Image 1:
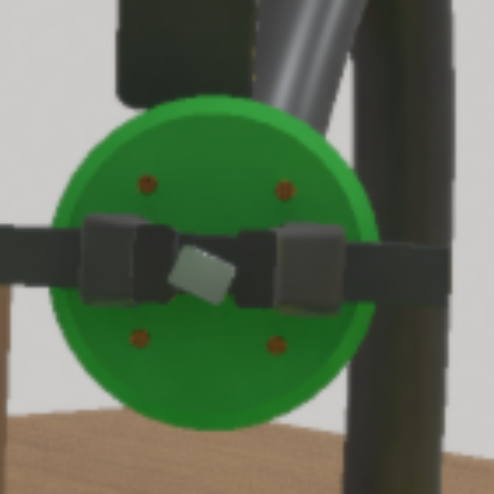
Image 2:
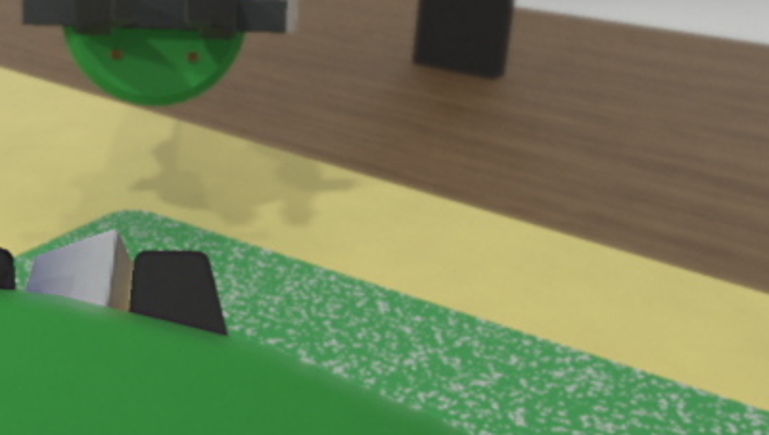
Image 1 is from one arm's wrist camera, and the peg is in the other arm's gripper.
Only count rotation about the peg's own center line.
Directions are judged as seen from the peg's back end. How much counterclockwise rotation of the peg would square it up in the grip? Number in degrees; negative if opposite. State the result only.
-22
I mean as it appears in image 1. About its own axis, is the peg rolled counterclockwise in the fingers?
No
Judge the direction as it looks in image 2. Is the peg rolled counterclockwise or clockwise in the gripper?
Counterclockwise
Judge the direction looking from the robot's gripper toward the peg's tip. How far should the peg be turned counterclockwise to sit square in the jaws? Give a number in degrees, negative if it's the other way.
-22
